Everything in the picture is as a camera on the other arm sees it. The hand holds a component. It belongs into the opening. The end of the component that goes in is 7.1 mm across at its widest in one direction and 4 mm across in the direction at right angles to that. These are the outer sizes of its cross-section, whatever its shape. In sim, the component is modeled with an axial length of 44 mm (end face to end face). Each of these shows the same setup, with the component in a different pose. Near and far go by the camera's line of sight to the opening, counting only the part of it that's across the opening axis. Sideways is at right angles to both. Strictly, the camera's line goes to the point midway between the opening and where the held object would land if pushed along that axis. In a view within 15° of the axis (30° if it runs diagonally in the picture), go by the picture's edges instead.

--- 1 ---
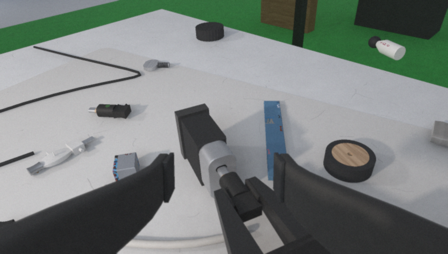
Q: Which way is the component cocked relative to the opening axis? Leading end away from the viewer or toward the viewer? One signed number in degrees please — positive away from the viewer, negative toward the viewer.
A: 0
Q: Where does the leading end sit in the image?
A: (221, 168)
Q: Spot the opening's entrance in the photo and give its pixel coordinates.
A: (221, 168)
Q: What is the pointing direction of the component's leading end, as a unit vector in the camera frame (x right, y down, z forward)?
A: [-0.40, -0.52, 0.75]
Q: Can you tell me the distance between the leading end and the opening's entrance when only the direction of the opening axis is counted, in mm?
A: 0 mm

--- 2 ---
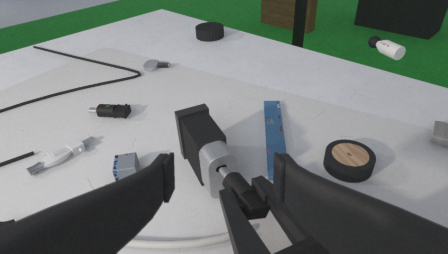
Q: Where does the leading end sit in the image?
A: (223, 169)
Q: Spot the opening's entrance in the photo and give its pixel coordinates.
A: (221, 168)
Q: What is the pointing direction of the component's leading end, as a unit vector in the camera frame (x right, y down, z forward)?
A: [-0.49, -0.49, 0.72]
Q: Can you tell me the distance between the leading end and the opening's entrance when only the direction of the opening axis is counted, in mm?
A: 3 mm

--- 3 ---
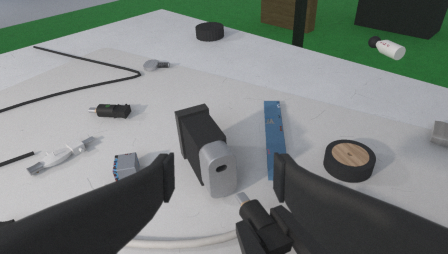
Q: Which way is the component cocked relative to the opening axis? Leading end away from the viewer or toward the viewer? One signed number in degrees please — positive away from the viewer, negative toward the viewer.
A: -1
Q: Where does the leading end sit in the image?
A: (239, 194)
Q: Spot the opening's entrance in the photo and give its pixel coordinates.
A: (221, 168)
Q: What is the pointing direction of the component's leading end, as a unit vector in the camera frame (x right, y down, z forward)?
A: [-0.45, -0.51, 0.74]
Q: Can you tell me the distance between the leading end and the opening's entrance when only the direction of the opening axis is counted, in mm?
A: 29 mm

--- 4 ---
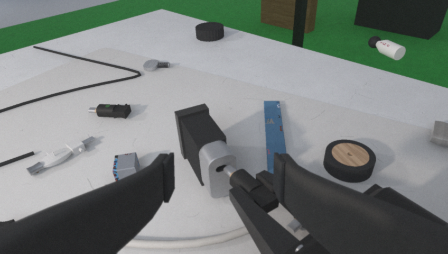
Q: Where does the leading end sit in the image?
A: (227, 167)
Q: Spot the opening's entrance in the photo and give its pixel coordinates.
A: (221, 168)
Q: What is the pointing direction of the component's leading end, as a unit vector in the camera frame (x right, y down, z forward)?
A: [-0.58, -0.45, 0.68]
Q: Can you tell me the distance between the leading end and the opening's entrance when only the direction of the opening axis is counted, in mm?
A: 1 mm

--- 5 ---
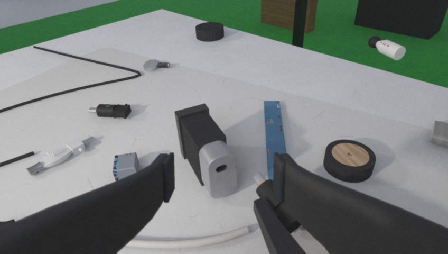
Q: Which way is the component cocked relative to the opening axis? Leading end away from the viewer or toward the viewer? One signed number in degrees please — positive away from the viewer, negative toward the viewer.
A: -1
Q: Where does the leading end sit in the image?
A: (257, 175)
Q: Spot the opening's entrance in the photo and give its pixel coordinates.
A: (221, 168)
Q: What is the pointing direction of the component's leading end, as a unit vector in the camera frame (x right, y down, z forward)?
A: [-0.40, -0.55, 0.74]
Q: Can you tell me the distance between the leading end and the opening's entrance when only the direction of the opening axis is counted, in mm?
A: 18 mm

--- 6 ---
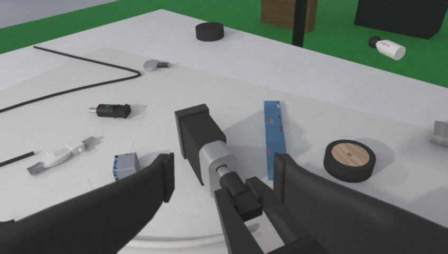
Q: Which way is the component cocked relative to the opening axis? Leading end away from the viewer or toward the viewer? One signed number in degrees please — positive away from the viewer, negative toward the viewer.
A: 0
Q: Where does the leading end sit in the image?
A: (221, 168)
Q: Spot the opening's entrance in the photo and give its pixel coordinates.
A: (221, 168)
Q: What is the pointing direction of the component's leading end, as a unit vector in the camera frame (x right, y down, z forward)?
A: [-0.41, -0.52, 0.75]
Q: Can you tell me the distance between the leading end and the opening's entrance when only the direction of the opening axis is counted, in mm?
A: 0 mm

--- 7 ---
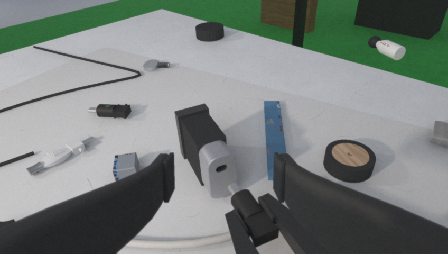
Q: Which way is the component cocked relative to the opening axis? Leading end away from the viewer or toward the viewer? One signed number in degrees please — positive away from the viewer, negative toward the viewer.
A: 0
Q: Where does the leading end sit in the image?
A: (232, 185)
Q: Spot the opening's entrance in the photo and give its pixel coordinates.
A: (221, 168)
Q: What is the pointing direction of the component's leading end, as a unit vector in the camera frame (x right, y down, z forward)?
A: [-0.41, -0.52, 0.75]
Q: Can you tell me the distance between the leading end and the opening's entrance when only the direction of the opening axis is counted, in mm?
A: 18 mm

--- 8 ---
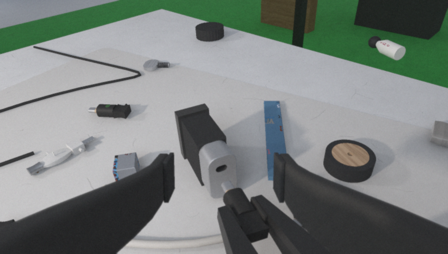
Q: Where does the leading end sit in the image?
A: (226, 183)
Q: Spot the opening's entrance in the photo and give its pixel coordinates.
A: (221, 168)
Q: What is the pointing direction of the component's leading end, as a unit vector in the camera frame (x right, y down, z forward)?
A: [-0.38, -0.53, 0.76]
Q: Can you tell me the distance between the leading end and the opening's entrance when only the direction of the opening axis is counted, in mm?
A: 15 mm
